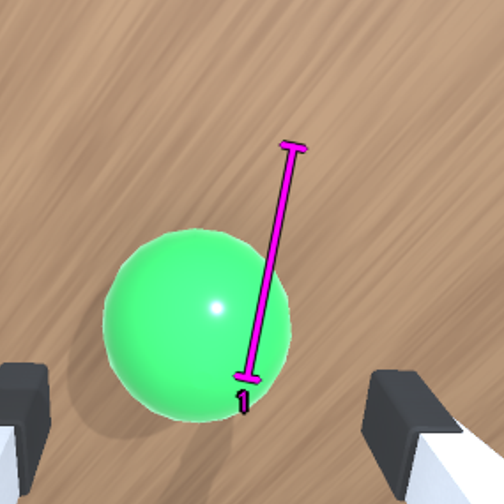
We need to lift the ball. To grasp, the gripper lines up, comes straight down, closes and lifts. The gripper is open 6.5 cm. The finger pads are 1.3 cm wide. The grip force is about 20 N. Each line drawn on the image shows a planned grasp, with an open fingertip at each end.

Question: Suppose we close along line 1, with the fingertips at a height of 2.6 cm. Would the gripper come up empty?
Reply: Yes
